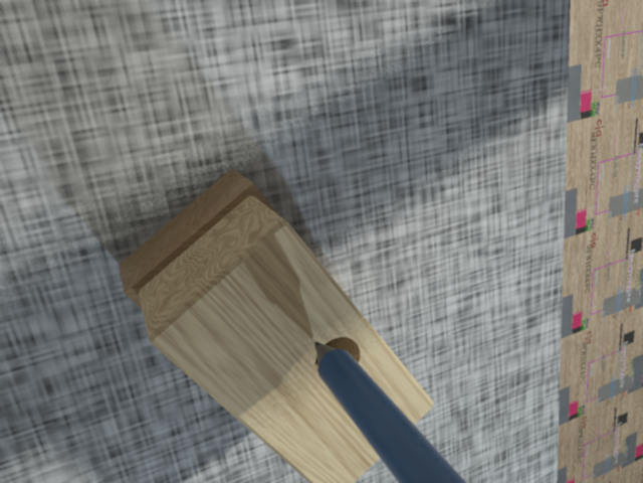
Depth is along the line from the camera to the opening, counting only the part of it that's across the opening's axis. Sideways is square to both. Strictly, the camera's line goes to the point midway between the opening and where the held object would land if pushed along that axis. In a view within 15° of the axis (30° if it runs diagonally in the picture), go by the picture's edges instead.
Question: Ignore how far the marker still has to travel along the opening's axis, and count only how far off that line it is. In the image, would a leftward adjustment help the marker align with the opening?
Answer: No
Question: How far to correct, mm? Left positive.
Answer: -2 mm
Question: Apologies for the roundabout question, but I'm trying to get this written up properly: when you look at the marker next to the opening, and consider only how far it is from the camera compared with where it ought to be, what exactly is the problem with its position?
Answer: It's too close to the camera
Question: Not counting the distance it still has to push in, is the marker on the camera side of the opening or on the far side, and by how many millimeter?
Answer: On the camera side, 15 mm.
